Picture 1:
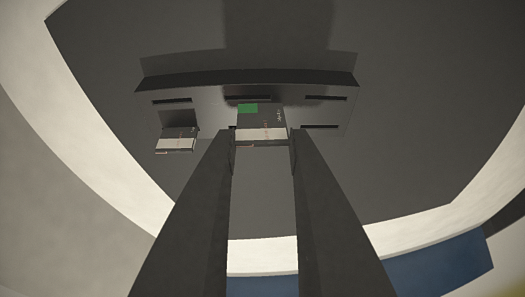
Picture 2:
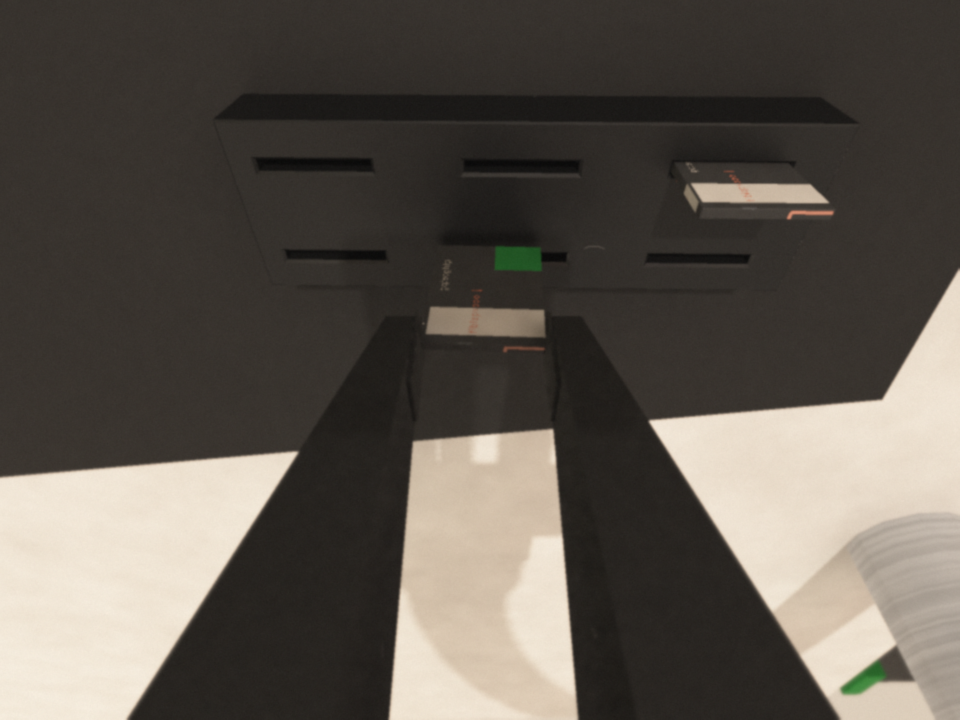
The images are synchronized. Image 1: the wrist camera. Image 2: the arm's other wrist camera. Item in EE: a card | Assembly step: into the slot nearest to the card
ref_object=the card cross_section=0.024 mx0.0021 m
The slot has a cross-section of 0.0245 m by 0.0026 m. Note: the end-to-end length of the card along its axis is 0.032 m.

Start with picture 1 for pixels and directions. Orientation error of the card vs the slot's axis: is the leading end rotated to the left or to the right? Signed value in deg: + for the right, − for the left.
-1.3
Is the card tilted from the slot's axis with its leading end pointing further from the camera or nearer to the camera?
Further
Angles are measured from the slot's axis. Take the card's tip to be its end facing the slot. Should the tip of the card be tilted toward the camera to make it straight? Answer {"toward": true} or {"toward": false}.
{"toward": true}
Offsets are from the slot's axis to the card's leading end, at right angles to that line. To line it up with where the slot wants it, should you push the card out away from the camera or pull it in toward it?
Pull in
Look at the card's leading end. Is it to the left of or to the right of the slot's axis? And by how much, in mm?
Right, 6.8 mm
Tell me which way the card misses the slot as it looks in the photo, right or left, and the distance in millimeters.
Right, 6.8 millimeters
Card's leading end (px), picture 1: (260, 104)
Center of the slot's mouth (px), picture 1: (247, 97)
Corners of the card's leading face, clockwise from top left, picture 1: (238, 103), (282, 102), (281, 105), (238, 107)
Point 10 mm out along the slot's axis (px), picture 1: (247, 109)
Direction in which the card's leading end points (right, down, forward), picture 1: [-0.04, -0.70, 0.71]
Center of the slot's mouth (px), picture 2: (516, 258)
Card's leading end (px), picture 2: (488, 249)
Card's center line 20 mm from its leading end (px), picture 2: (485, 306)
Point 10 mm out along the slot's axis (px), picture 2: (517, 282)
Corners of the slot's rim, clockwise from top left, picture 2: (465, 253), (567, 254), (566, 263), (466, 262)
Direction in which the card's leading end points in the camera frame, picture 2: [0.04, -0.74, 0.67]
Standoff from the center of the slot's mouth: 1.7 mm
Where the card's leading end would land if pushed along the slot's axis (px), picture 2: (488, 245)
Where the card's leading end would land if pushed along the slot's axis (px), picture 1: (260, 102)
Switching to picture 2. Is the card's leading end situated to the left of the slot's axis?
Yes
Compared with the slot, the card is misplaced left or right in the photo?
Left
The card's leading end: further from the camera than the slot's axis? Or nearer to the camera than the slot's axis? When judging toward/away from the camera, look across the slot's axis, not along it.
Nearer
